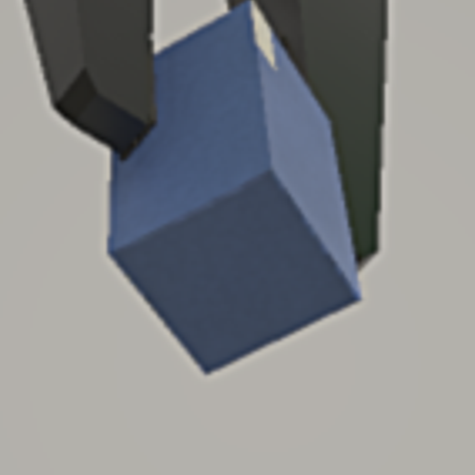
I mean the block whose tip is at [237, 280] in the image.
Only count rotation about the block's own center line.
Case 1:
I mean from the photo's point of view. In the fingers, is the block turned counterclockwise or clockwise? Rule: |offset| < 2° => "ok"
clockwise
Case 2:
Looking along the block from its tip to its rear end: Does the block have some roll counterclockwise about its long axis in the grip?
no
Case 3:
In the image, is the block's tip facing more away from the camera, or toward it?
toward
